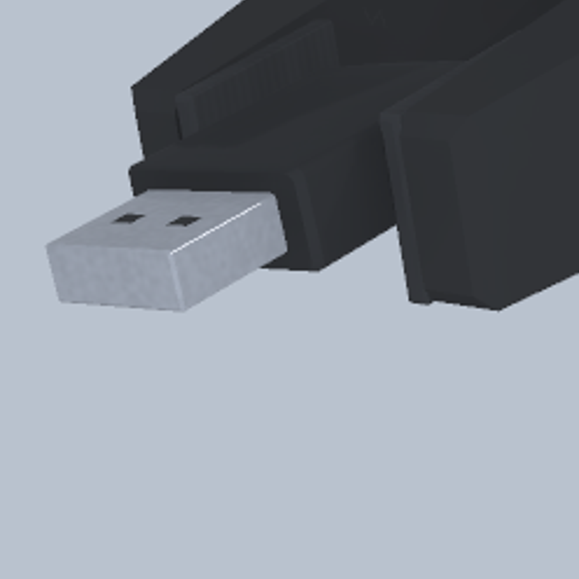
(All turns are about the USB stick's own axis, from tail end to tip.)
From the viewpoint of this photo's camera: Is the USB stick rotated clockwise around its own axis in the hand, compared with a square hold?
no
